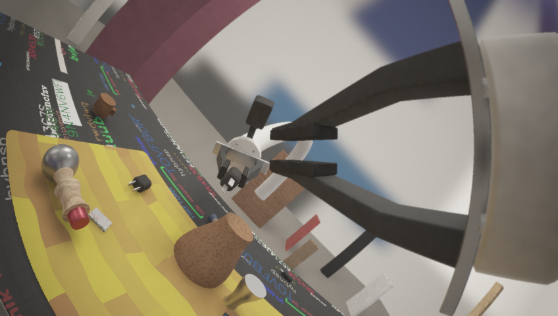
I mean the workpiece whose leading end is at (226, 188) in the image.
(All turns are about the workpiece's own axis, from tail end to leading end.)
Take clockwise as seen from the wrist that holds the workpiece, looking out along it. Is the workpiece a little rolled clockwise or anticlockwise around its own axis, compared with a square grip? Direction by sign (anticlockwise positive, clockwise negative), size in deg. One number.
24
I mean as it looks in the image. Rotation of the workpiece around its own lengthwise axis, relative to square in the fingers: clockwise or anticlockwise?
Clockwise
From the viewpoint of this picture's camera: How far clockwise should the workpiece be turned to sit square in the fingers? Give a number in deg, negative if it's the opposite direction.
-24
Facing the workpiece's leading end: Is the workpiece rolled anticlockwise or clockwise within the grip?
Clockwise
